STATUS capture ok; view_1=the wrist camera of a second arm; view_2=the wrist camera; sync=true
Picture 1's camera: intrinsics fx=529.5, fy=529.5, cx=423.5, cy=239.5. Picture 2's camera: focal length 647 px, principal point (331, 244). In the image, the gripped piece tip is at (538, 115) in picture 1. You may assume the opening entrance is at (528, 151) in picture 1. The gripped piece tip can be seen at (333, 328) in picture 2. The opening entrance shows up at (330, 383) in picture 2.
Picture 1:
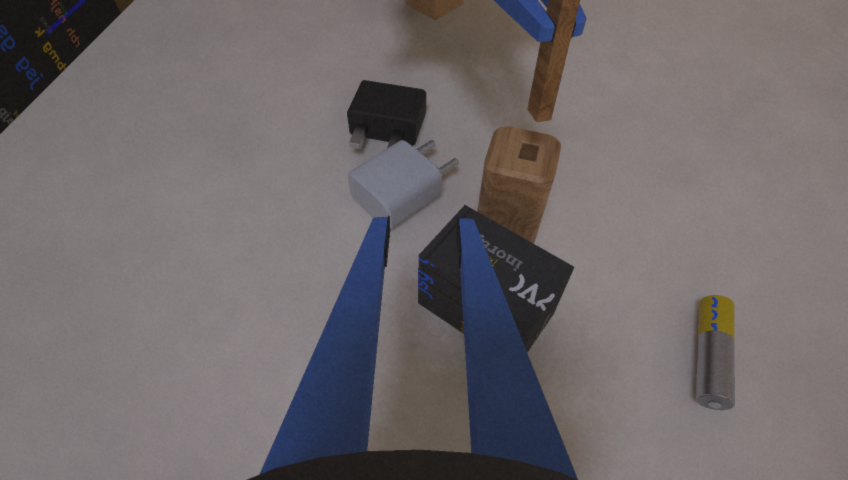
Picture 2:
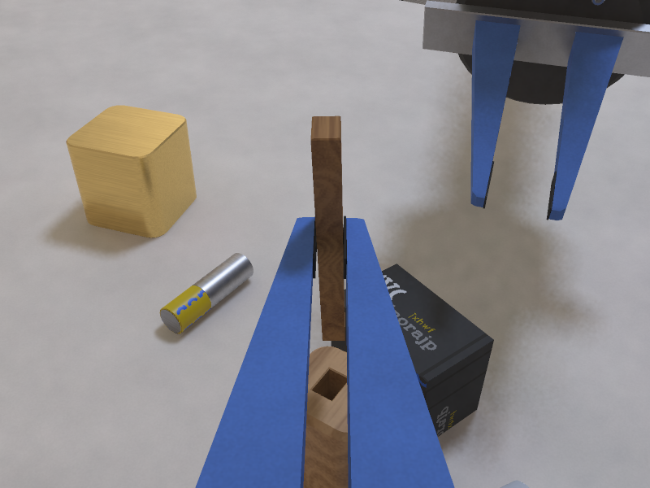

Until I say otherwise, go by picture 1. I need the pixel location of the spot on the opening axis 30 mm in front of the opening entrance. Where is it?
(541, 98)

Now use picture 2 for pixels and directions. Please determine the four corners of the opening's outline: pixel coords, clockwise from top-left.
(329, 368), (349, 378), (331, 400), (311, 389)

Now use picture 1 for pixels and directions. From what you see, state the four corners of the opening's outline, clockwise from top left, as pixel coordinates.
(522, 141), (539, 145), (535, 161), (518, 157)

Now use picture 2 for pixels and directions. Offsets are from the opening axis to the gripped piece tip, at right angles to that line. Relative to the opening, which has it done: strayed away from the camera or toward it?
away

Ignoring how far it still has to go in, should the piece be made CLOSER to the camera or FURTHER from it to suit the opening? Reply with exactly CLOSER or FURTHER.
CLOSER

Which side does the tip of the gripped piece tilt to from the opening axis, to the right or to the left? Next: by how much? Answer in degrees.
Right, 2 degrees

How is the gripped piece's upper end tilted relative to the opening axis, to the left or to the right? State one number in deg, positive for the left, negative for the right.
2

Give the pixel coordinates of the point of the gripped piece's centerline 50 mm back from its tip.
(328, 201)

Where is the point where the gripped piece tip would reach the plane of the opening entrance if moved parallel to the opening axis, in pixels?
(332, 378)

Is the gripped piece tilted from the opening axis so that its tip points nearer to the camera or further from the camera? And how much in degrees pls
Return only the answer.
Further, 6 degrees

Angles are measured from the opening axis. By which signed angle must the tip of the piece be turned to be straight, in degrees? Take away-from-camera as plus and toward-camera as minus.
-6°

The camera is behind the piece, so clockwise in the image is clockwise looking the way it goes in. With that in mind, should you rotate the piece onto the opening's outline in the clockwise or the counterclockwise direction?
Rotate it in the clockwise direction.

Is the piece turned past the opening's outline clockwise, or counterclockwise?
counterclockwise

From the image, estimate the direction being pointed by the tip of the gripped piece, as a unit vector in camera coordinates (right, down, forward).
[0.03, 0.72, 0.69]

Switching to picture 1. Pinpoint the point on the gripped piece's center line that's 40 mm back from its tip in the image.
(559, 21)

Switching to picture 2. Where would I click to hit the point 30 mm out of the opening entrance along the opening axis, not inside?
(332, 316)

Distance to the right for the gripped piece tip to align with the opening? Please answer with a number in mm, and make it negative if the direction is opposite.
-0.6

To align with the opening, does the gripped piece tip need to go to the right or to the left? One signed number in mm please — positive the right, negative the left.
-0.6

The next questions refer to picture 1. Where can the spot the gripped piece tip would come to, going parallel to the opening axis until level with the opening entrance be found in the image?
(529, 154)
